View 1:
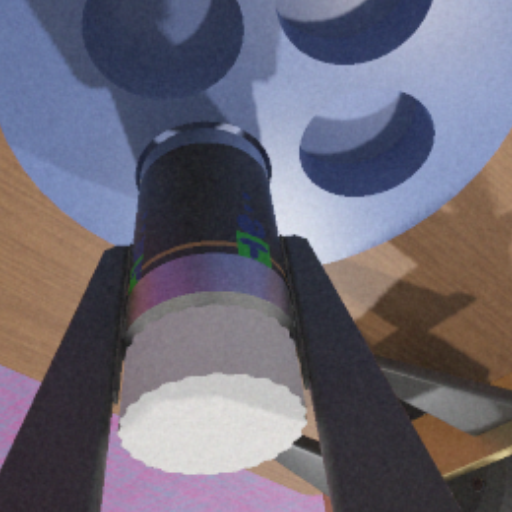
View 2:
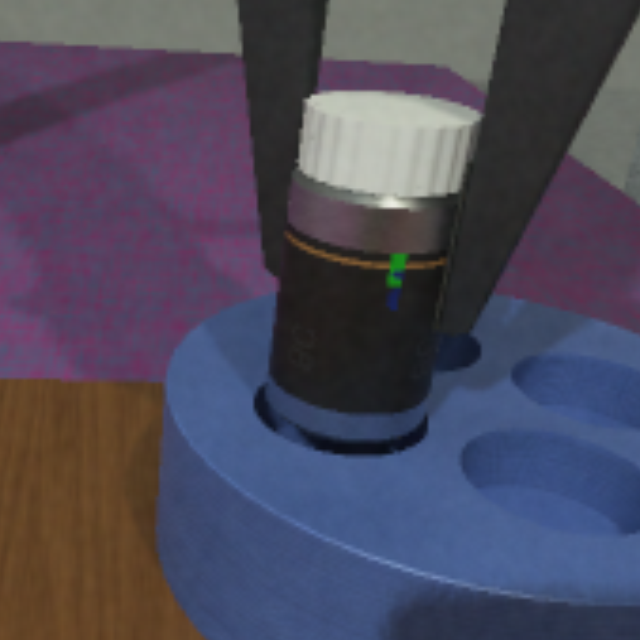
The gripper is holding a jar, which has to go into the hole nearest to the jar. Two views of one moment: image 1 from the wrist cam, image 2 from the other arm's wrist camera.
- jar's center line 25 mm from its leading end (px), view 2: (360,299)
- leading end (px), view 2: (342,407)
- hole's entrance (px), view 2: (339,410)
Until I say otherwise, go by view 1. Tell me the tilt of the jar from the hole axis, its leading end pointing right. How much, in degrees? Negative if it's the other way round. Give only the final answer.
0
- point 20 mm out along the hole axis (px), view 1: (206,233)
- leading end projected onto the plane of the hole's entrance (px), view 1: (204,173)
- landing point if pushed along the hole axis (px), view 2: (342,408)
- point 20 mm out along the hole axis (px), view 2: (353,324)
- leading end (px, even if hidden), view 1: (204,173)
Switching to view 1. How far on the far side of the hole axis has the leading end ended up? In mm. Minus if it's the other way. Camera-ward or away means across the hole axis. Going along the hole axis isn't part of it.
-1
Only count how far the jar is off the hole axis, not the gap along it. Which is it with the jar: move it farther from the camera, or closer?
Move it farther from the camera, 1 mm.
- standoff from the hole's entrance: 0 mm
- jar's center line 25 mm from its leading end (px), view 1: (206,247)
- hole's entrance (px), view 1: (204,176)
